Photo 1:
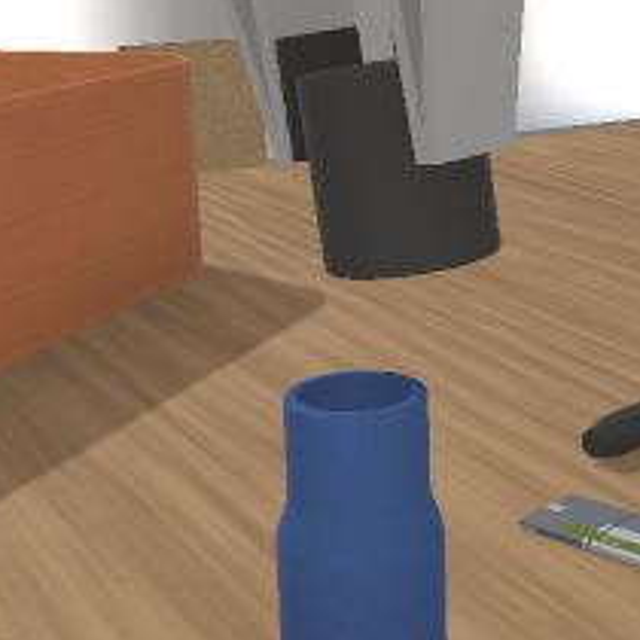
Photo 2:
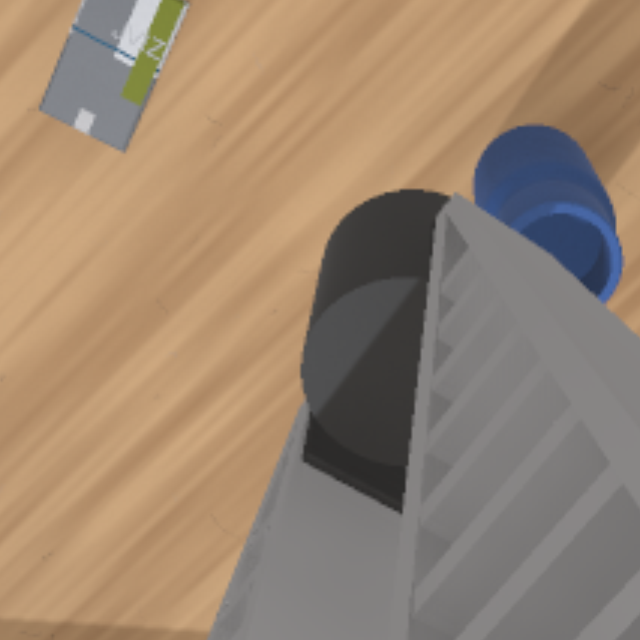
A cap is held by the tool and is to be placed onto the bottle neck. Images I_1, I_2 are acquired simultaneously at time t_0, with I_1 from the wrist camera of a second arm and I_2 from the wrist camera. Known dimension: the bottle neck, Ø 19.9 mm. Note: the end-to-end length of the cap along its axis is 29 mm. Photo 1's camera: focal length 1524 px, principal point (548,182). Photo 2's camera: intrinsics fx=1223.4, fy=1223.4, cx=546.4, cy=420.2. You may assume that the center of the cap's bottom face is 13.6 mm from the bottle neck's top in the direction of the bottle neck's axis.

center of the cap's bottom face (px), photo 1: (413,258)
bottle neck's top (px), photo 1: (355,391)
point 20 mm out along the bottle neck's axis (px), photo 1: (350,250)
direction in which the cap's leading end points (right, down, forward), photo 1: [0.13, 0.98, 0.15]
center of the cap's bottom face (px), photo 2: (415,277)
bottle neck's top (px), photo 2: (560,264)
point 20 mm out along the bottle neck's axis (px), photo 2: (574,306)
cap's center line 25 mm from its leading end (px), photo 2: (411,360)
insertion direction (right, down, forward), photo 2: [-0.09, -0.41, 0.91]
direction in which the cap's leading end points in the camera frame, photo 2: [-0.07, -0.52, 0.85]
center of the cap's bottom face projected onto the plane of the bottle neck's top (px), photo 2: (416,250)
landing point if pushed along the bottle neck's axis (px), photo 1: (416,345)
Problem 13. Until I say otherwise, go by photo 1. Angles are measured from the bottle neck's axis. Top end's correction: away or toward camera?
toward
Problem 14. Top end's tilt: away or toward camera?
away
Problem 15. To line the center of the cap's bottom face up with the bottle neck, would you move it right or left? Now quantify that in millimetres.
left, 8.8 mm
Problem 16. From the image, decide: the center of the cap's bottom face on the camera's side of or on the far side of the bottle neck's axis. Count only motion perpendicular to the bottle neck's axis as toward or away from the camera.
far side
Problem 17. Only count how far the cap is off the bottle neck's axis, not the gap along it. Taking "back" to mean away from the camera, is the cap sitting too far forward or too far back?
too far back
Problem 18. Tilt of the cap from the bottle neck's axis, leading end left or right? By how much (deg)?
right, 7°
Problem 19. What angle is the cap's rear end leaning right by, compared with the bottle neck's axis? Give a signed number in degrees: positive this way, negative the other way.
-7
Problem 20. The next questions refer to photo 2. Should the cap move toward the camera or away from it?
away
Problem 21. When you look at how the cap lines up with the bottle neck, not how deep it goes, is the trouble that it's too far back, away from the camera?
No
